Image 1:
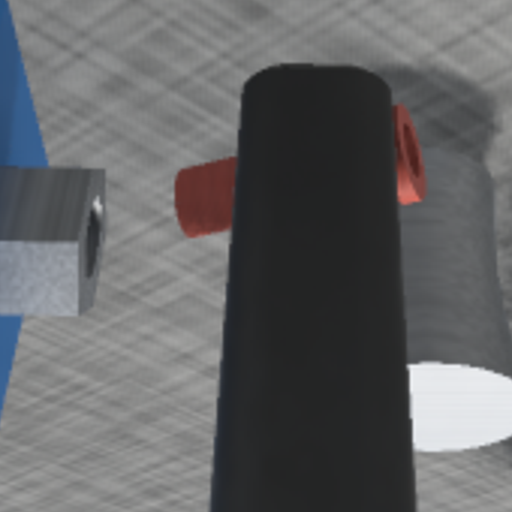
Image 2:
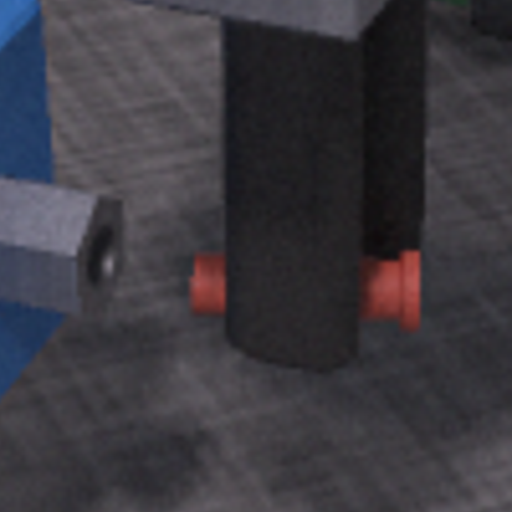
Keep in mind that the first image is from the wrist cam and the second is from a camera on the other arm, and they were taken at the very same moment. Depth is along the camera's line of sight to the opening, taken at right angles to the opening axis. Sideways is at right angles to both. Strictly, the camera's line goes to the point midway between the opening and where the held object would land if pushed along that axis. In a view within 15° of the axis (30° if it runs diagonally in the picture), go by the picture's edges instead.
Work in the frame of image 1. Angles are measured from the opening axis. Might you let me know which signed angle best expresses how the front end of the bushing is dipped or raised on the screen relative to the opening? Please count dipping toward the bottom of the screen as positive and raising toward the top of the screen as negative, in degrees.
+12°
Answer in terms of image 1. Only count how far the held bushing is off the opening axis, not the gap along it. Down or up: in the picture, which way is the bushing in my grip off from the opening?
up
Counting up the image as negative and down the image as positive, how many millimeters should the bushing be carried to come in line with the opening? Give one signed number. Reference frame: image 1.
+4 mm
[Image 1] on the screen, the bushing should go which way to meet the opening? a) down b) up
a
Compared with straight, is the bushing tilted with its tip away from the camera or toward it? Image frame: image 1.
It's tilted with its tip away from the camera.
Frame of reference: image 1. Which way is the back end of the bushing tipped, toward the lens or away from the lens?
Toward the lens
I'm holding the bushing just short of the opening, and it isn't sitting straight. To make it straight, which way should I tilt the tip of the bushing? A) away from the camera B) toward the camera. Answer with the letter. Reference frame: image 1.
B
